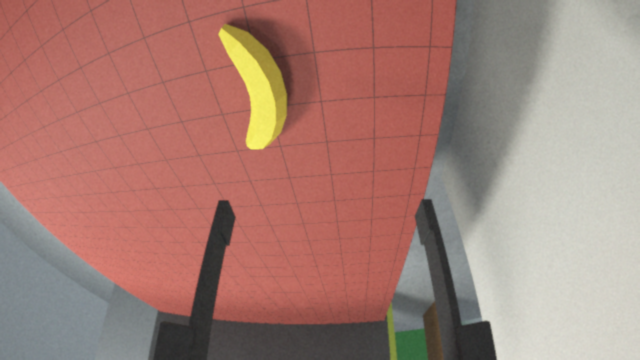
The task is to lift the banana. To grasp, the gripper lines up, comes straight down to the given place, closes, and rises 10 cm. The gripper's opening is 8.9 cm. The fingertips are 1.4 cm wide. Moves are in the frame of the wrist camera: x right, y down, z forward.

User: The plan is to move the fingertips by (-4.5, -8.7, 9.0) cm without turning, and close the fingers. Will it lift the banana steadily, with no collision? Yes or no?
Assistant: Yes

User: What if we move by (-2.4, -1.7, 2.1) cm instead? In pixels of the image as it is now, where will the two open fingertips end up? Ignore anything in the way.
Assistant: (204, 174) and (362, 172)

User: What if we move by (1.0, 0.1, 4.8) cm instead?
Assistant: (270, 202) and (406, 201)

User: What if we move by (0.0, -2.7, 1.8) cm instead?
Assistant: (242, 156) and (406, 155)

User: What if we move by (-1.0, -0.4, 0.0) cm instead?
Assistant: (212, 199) and (397, 199)
